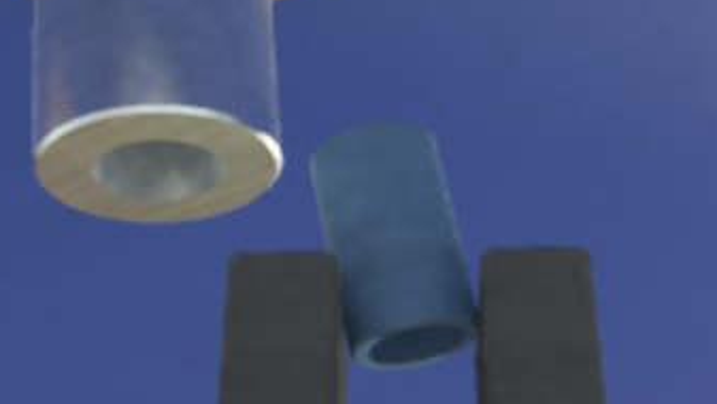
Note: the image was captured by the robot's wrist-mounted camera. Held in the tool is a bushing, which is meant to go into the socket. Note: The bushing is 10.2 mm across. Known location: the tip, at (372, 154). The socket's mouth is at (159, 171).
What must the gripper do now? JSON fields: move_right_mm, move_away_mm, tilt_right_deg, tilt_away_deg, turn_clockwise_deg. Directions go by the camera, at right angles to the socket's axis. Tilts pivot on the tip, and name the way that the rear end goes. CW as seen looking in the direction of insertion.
{"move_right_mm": -17.1, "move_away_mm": 2.5, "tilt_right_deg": -7, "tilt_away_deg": 0, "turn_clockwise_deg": 0}
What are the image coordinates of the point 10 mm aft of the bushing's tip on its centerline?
(398, 266)
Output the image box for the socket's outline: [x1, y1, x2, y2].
[93, 140, 224, 200]
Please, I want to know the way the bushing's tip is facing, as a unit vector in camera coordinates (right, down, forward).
[-0.21, -0.91, 0.36]
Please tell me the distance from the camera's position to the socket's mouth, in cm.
11.6 cm
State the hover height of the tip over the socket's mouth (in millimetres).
0.7
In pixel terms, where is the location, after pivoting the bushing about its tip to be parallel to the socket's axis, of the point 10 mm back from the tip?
(383, 268)
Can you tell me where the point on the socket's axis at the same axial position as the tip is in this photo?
(159, 179)
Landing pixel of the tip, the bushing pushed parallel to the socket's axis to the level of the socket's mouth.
(372, 145)
